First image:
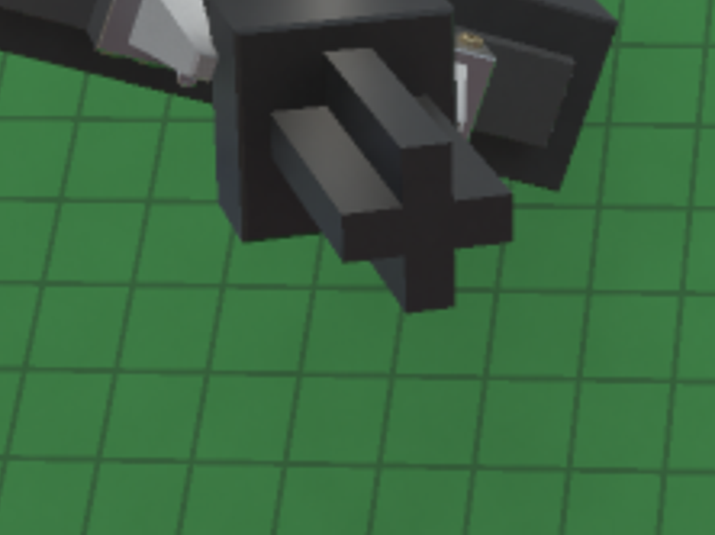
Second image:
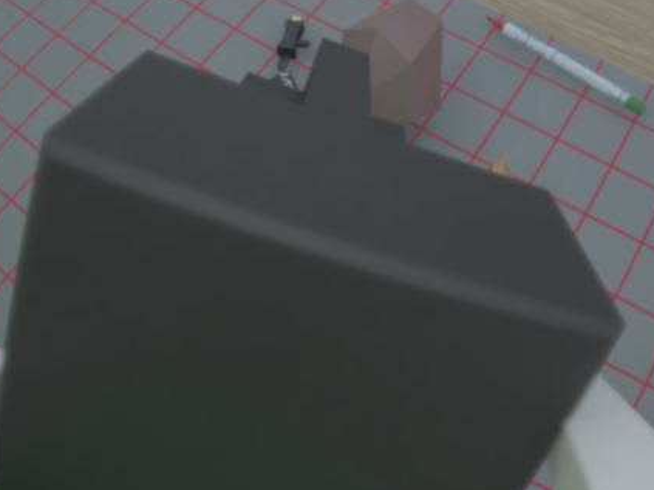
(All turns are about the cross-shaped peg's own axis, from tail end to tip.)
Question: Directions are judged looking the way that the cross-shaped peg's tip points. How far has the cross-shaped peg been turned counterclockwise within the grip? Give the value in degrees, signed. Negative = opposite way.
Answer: -21
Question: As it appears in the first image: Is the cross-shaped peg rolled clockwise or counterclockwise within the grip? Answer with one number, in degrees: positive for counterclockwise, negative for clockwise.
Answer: 21
